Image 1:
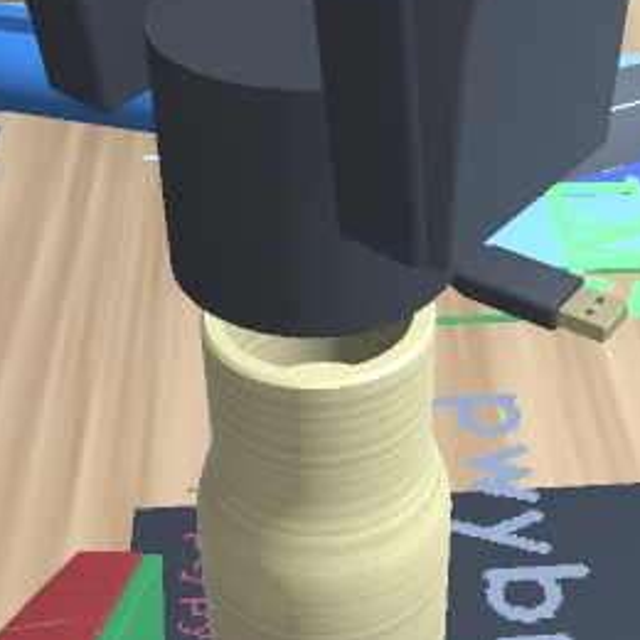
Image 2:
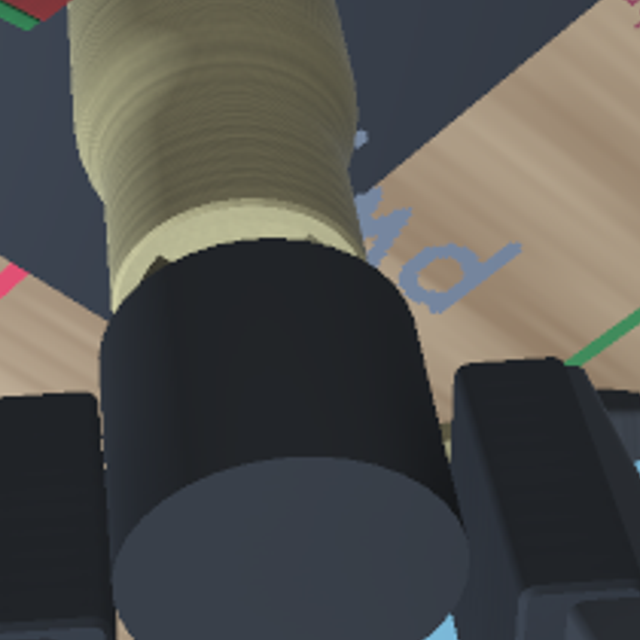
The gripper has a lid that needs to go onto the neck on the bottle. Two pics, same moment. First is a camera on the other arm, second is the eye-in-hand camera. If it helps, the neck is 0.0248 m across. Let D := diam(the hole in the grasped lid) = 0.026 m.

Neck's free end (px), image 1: [318, 309]
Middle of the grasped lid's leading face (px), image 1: [316, 251]
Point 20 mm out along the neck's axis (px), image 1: [312, 143]
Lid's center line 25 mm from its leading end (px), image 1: [308, 26]
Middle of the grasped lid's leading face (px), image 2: [257, 355]
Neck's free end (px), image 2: [242, 301]
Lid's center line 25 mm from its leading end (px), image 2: [288, 567]
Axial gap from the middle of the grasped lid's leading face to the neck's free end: 7 mm
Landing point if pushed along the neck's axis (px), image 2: [250, 306]
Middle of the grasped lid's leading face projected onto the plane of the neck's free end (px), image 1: [317, 303]

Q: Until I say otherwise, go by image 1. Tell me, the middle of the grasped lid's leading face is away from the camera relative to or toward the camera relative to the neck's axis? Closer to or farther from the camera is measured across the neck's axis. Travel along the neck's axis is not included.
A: Away

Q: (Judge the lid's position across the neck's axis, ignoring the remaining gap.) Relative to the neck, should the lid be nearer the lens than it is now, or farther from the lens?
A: Nearer

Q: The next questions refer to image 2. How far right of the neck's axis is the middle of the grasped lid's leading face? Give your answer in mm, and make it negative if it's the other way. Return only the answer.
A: 1

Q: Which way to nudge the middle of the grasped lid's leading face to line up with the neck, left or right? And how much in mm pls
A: Left, 1 mm
